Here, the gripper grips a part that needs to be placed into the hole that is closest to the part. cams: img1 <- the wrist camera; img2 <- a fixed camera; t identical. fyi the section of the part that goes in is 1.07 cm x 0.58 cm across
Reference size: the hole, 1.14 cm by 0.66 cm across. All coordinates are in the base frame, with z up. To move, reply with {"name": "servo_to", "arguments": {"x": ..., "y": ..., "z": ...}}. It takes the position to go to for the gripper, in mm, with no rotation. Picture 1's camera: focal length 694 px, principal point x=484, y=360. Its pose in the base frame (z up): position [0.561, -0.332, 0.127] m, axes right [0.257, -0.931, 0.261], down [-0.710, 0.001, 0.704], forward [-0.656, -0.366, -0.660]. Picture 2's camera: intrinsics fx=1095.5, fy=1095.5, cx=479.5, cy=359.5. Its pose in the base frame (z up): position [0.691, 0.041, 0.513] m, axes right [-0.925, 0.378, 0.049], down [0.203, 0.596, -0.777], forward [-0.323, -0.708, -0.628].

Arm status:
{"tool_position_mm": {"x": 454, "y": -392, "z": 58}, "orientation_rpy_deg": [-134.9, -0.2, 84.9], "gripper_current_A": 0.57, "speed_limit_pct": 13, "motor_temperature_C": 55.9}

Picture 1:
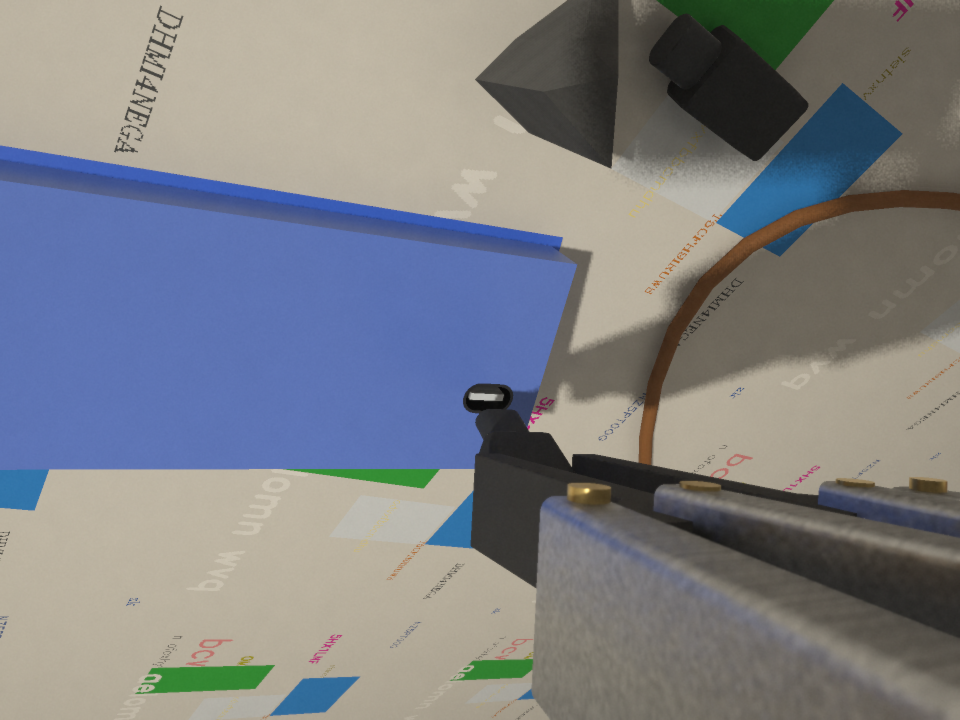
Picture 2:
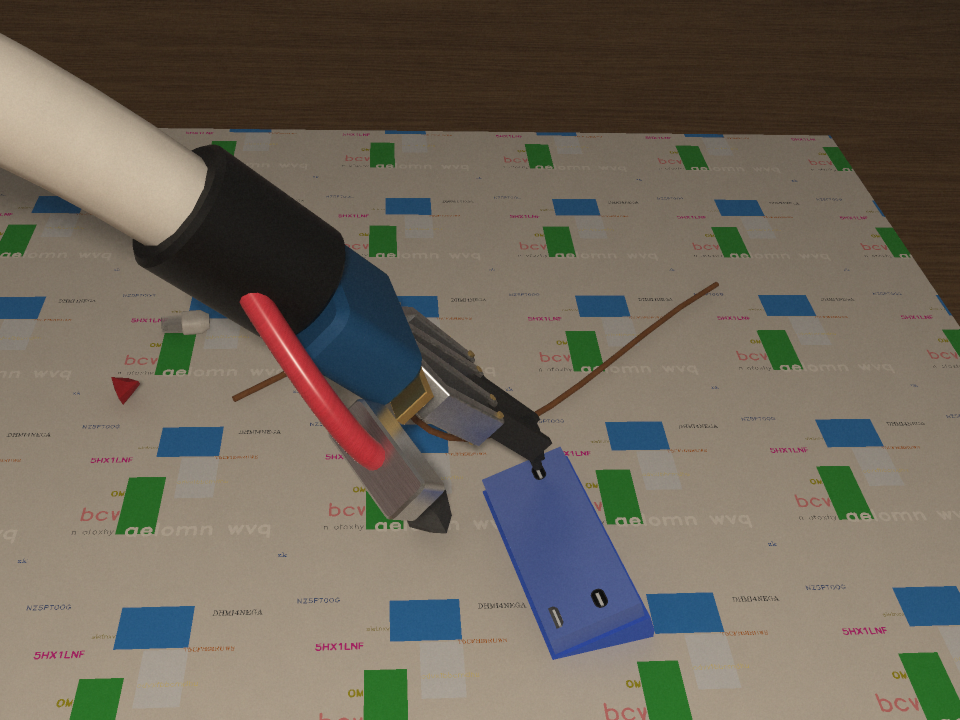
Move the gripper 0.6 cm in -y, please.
{"name": "servo_to", "arguments": {"x": 454, "y": -398, "z": 58}}
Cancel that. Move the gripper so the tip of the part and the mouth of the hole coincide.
{"name": "servo_to", "arguments": {"x": 451, "y": -393, "z": 49}}
